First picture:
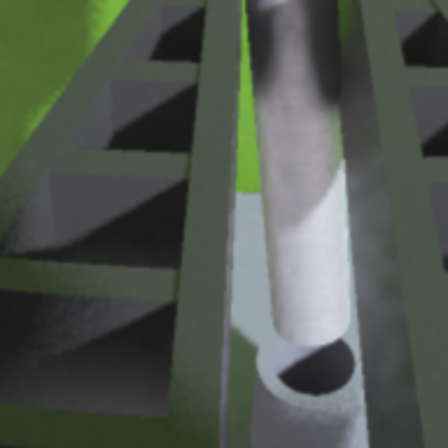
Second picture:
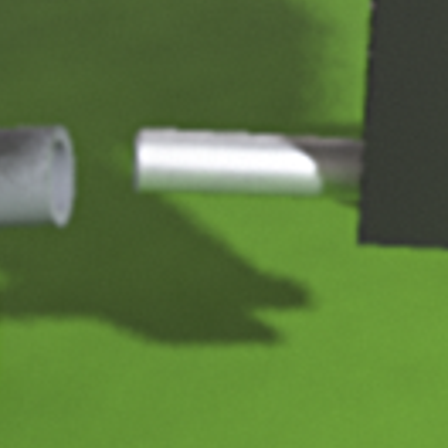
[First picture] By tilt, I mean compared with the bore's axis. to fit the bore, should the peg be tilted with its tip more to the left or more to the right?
left

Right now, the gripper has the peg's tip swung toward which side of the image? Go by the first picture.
Right

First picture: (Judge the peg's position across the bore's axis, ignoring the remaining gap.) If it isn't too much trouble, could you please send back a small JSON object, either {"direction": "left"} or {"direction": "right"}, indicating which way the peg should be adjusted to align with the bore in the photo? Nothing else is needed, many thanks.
{"direction": "right"}

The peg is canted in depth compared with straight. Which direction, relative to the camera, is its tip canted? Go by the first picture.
Toward the camera

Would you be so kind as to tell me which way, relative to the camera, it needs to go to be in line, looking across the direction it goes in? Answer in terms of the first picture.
Away from the camera

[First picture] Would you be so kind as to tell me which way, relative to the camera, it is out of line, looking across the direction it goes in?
Toward the camera

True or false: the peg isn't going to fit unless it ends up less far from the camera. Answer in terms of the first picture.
False
